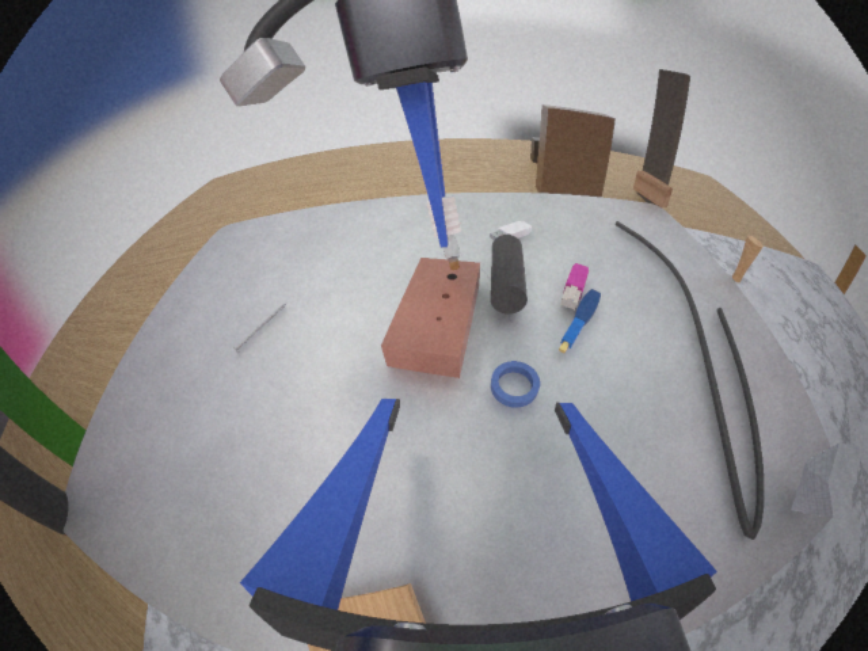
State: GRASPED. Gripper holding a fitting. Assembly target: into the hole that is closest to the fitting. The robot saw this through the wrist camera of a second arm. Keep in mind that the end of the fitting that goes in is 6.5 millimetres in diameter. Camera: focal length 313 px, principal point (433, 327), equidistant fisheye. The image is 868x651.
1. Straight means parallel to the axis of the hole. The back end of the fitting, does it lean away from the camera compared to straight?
Yes
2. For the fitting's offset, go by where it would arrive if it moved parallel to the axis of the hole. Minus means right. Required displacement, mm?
2.2 mm
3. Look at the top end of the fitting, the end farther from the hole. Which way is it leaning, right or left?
Left
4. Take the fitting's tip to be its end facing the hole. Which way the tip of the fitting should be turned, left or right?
It should be turned to the left.
